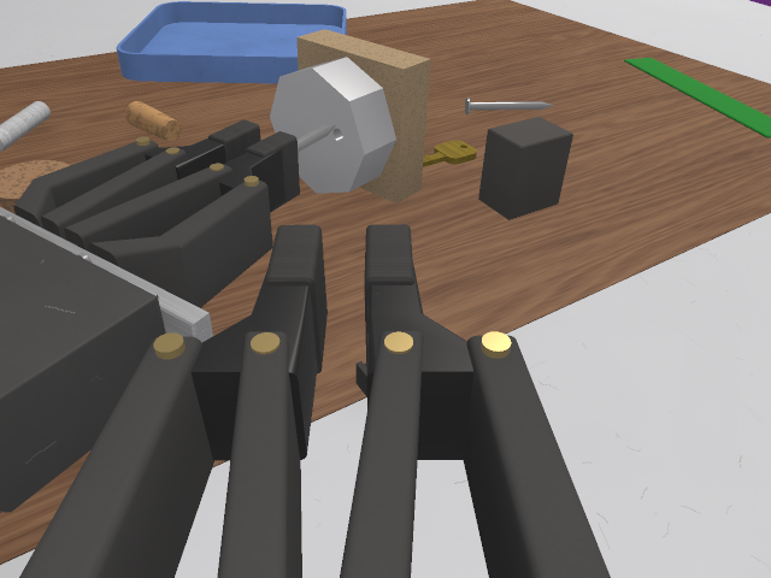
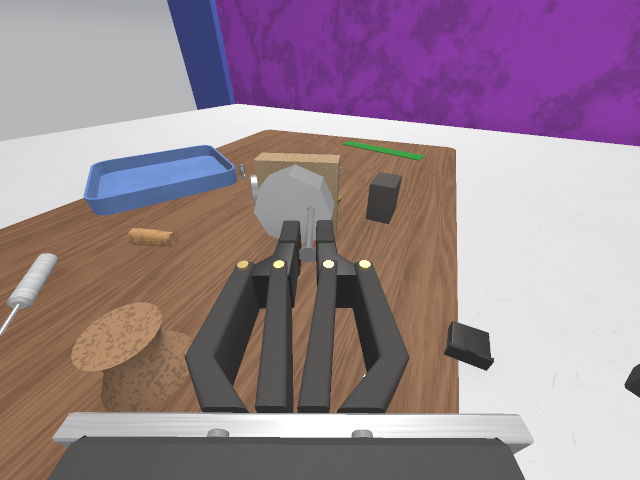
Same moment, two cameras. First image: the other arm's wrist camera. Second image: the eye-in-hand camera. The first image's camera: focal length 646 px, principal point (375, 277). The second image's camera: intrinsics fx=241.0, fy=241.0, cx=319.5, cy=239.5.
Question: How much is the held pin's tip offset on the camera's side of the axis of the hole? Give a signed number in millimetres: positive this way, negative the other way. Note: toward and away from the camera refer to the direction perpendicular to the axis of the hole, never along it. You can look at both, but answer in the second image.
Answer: 6
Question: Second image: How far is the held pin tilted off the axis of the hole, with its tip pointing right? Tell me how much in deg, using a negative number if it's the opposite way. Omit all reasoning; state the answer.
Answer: -6.9
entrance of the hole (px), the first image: (337, 135)
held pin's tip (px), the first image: (334, 125)
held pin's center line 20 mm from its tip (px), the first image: (305, 141)
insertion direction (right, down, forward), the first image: [0.65, -0.43, 0.62]
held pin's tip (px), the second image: (311, 205)
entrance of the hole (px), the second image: (311, 210)
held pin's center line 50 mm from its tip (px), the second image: (308, 249)
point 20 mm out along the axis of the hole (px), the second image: (306, 224)
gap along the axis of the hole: 3 mm
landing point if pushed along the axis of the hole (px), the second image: (312, 203)
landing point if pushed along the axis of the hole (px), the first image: (339, 123)
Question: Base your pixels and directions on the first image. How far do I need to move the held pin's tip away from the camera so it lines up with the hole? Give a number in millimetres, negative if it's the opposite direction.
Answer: 4
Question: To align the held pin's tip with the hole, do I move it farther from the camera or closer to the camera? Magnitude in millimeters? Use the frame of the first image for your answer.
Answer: farther, 4 mm
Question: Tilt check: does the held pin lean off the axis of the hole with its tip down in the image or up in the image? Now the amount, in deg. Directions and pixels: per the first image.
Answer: up, 4.0°
